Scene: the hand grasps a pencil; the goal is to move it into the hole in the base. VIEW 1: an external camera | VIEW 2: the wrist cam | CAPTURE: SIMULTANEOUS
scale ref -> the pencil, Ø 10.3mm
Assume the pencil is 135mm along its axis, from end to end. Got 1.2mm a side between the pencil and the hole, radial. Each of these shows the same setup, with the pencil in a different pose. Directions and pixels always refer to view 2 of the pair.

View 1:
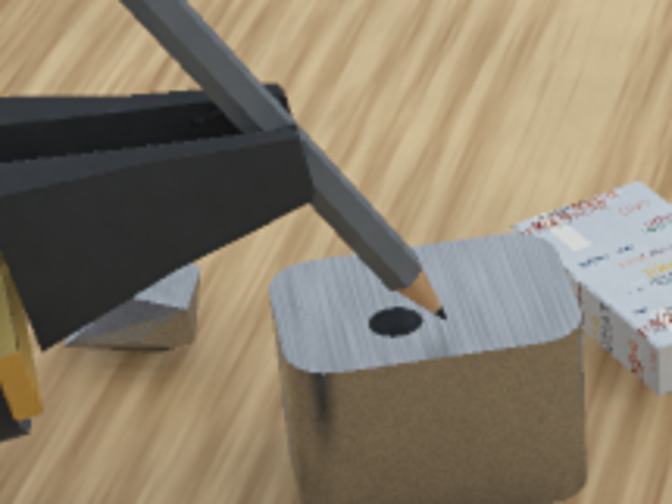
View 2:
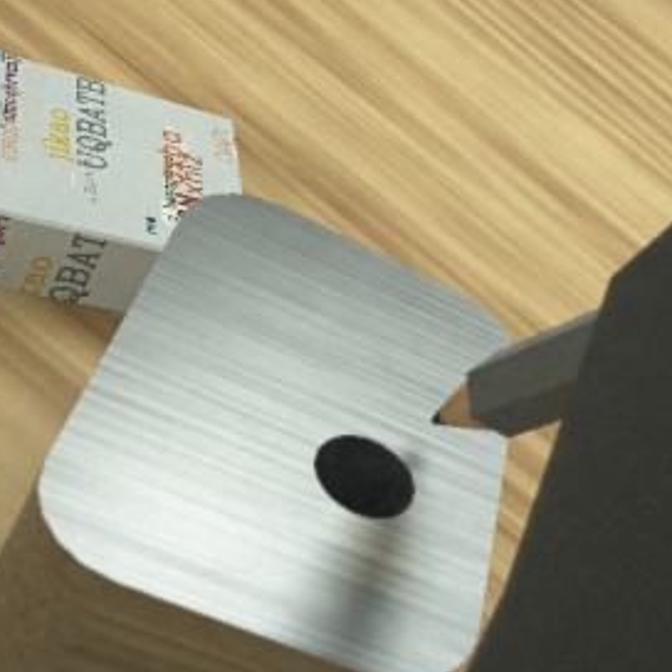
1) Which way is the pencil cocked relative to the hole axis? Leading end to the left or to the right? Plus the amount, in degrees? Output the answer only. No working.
left, 15°
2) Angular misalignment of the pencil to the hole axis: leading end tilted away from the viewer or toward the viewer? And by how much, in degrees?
away, 28°
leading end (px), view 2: [434, 420]
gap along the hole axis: 2.9 mm

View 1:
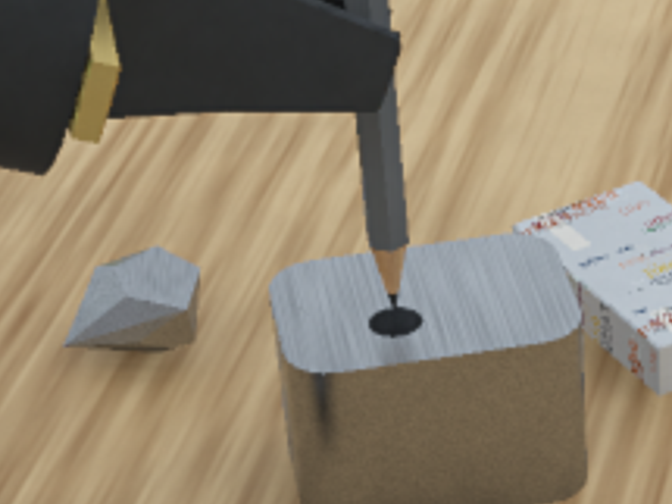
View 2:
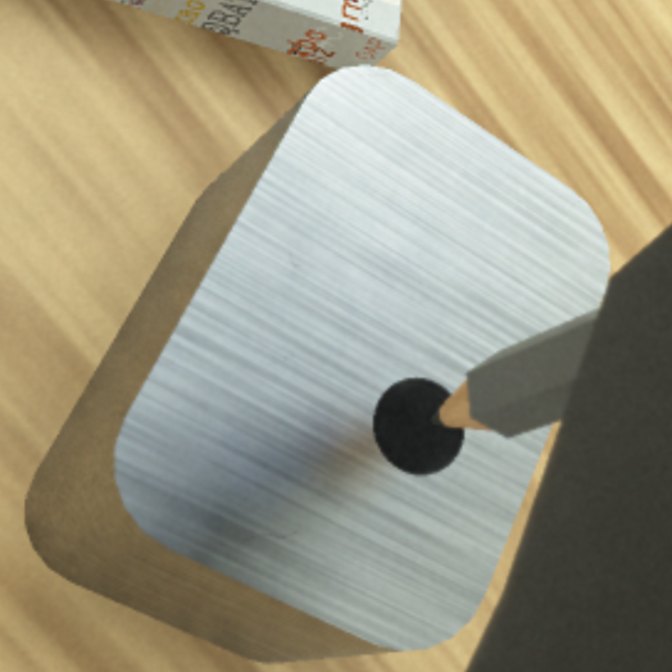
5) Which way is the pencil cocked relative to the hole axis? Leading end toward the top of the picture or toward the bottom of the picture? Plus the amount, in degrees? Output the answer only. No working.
0°
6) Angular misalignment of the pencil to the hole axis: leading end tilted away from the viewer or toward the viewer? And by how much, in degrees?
0°
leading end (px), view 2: [434, 420]
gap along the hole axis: 4.3 mm
